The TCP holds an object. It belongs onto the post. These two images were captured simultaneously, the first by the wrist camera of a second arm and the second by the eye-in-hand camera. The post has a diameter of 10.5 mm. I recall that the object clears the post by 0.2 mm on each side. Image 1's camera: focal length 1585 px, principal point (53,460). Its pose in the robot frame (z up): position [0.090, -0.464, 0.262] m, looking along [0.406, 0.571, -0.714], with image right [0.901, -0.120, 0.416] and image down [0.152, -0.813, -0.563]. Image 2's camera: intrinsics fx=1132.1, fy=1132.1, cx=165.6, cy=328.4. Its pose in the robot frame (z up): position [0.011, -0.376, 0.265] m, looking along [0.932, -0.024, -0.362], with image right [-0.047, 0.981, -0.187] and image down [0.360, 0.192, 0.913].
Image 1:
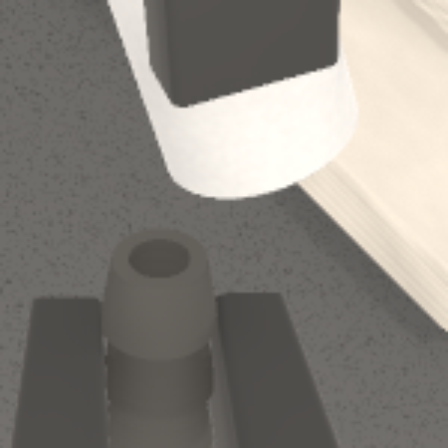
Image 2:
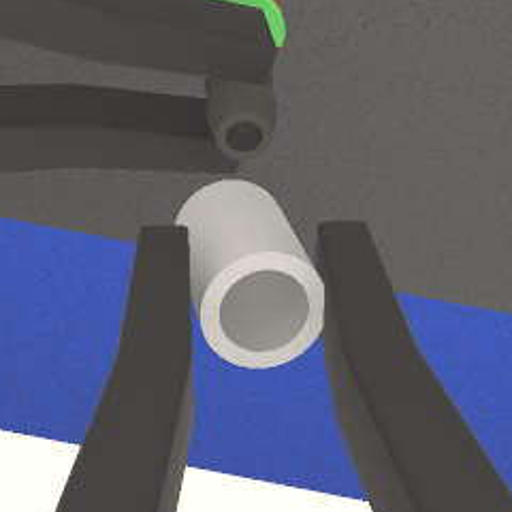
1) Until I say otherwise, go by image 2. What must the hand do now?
Tilt the object's rear end 8° left and 15° away from the camera, pivoting on its leading end. Move the object 3.3 mm right and 7.2 mm towards the camera. Then slide it straight on.
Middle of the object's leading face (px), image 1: (261,139)
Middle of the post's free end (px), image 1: (159,258)
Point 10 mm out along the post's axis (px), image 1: (160,160)
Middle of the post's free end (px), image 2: (244,136)
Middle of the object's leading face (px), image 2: (228,231)
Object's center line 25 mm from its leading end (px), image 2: (263,310)
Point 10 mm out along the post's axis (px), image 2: (248,178)
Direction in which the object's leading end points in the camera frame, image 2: [-0.12, -0.45, 0.88]
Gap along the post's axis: 12.2 mm
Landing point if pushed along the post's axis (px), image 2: (224,180)
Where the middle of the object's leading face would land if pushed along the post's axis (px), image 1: (253,260)
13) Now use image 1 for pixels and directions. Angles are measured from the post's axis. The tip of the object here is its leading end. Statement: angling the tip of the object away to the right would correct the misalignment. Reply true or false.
false
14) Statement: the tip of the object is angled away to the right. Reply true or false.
true
